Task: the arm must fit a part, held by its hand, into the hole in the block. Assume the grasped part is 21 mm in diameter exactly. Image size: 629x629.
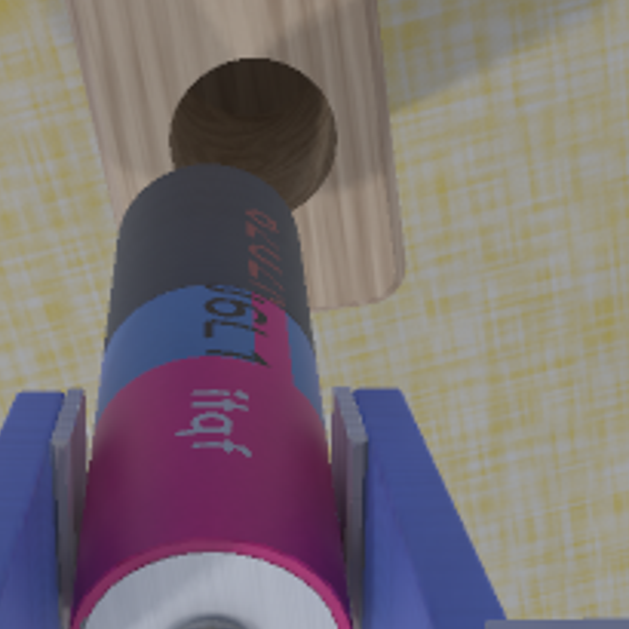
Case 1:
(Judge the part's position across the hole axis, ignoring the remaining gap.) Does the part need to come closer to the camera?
Yes.

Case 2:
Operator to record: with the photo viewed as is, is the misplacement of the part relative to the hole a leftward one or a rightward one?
Leftward

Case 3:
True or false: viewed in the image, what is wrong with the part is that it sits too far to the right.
False

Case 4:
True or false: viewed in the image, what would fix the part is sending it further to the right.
True
